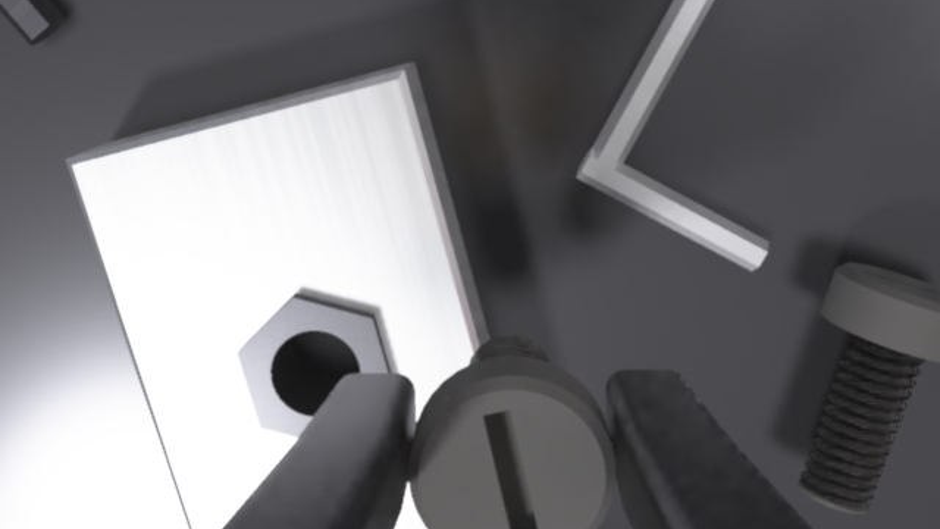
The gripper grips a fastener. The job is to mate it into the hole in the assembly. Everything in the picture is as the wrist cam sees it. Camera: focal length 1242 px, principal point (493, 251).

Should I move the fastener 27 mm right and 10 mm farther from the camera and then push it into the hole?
Not yet. That move goes the wrong way. Shift the fastener 27 mm left and 10 mm farther from the camera. Then push it straight in.
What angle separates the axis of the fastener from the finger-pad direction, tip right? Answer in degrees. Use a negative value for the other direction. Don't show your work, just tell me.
0
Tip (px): (509, 374)
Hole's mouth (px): (315, 374)
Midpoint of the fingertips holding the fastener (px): (510, 412)
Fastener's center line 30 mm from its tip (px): (511, 457)
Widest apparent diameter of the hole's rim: 91 px
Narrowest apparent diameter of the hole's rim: 85 px
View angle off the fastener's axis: 18°
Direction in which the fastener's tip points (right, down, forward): [0.01, -0.21, 0.98]
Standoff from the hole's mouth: 11 mm
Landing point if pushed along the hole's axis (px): (509, 352)
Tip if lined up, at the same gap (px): (303, 397)
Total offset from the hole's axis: 29 mm
